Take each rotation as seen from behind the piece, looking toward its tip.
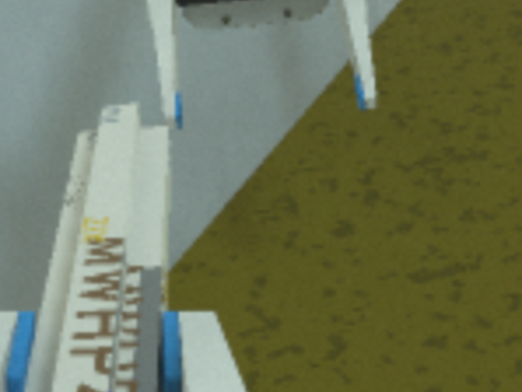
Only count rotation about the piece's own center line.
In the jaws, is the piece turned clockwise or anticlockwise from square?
Anticlockwise
